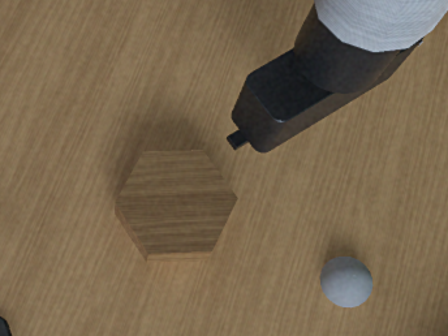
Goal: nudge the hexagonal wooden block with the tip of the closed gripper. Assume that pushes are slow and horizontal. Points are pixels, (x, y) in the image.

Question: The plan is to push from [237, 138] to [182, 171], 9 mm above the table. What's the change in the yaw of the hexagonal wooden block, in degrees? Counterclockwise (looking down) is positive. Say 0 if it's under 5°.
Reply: 13
